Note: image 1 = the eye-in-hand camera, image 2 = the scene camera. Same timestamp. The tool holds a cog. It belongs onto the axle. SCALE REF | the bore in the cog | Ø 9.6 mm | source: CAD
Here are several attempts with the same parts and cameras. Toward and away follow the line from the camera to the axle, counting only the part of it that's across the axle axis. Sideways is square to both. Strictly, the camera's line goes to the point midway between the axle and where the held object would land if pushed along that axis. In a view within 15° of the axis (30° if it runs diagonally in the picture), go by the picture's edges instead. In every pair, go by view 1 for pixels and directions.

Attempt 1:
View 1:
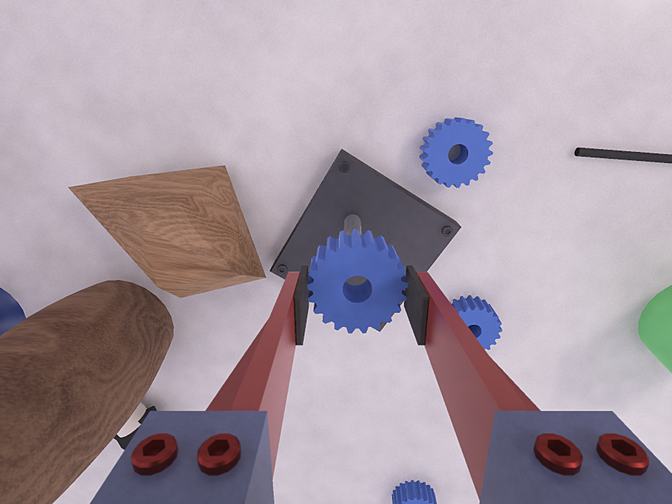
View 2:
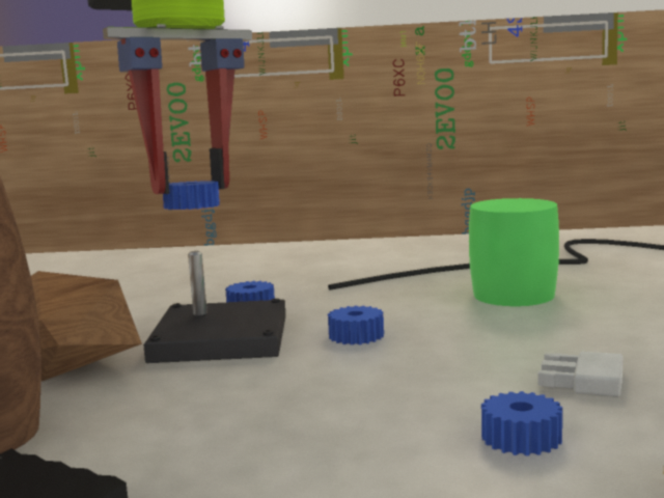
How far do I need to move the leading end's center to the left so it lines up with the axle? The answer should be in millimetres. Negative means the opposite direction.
1
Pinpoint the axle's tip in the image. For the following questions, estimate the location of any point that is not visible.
(352, 248)
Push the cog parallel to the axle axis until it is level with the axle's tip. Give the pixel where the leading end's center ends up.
(355, 246)

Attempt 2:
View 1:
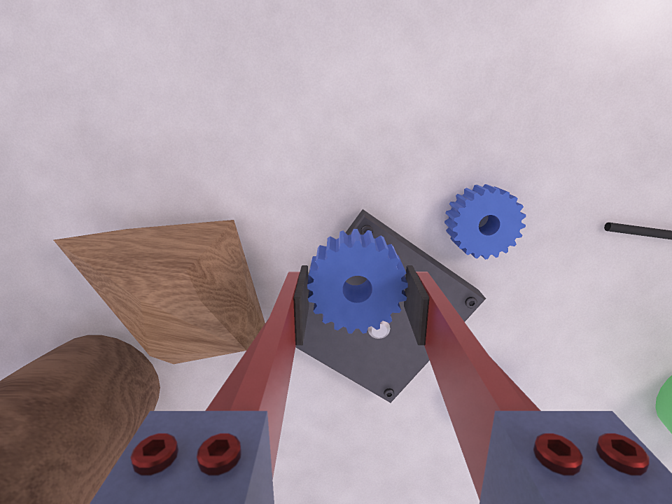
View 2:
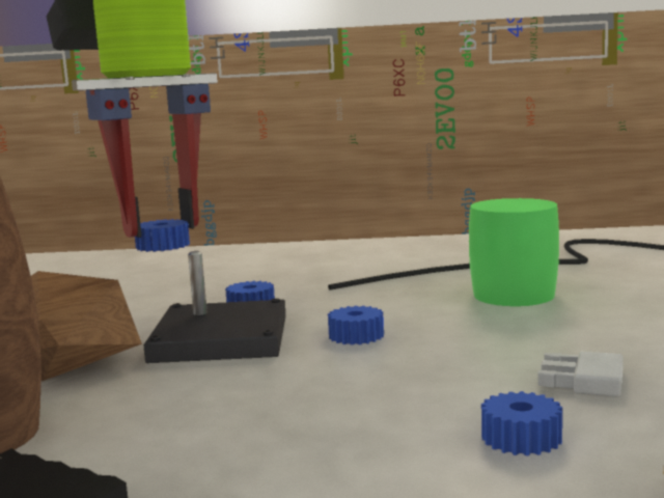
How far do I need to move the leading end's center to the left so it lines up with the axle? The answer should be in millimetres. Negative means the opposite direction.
-5
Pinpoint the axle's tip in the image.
(379, 330)
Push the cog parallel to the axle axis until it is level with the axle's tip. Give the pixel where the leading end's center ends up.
(355, 271)

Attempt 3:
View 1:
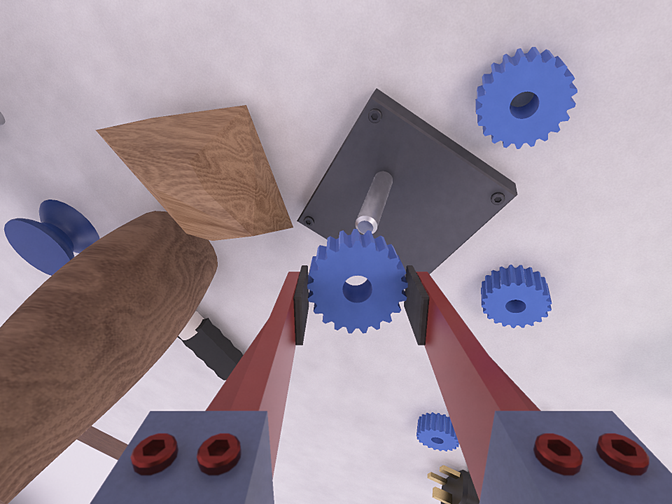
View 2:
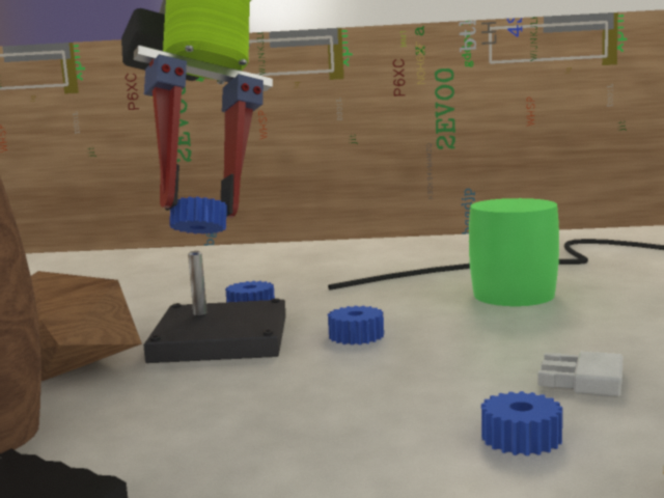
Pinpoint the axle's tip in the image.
(365, 227)
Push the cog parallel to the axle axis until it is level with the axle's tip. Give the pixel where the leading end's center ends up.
(364, 246)

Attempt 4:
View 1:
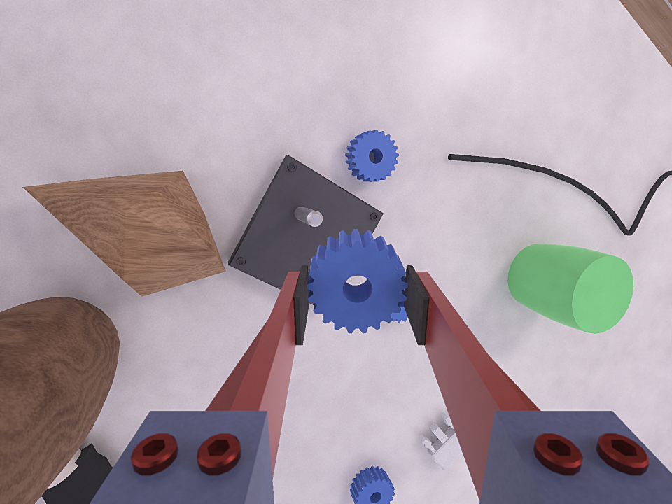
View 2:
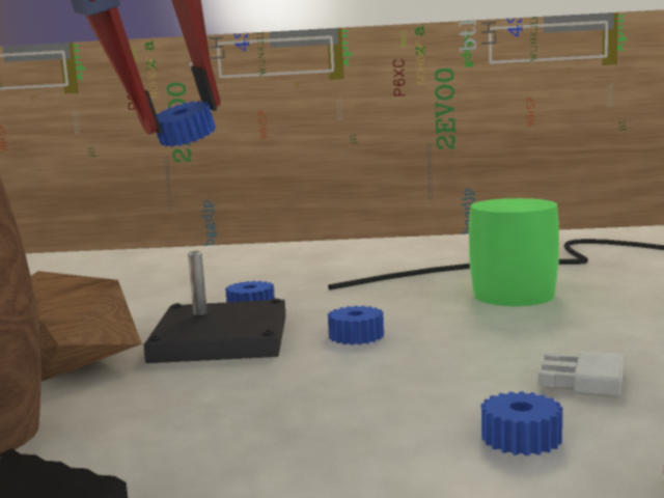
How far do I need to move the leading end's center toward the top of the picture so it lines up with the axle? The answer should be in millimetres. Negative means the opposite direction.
12
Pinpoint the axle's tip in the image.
(315, 219)
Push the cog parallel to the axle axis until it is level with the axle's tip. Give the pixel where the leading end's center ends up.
(311, 243)

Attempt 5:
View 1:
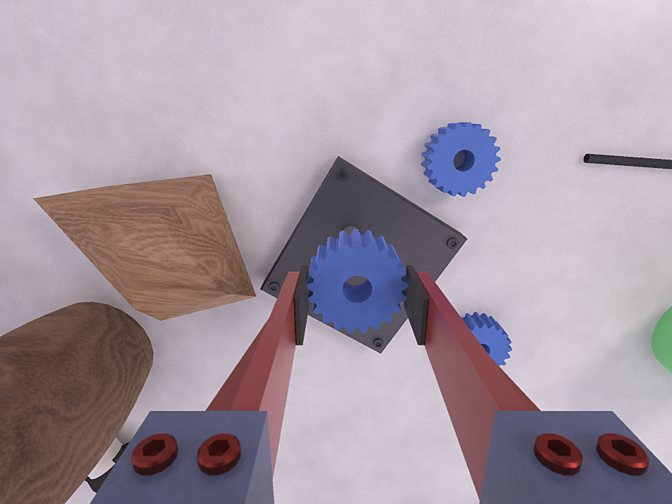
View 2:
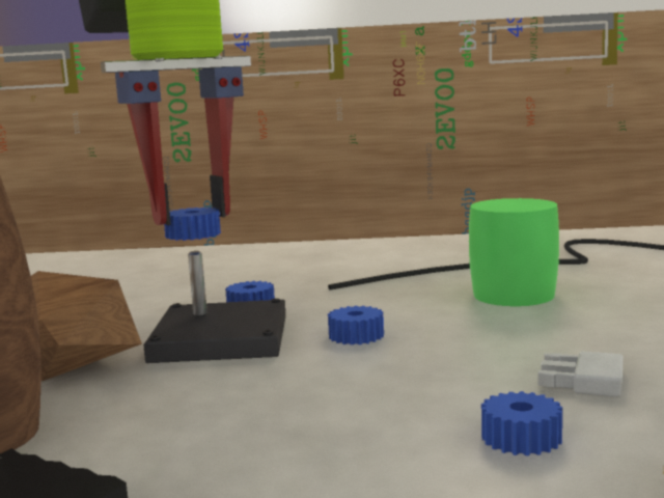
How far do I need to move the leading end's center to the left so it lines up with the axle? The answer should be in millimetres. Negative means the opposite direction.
0
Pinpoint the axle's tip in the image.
(354, 262)
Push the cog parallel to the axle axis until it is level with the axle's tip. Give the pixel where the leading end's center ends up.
(354, 262)
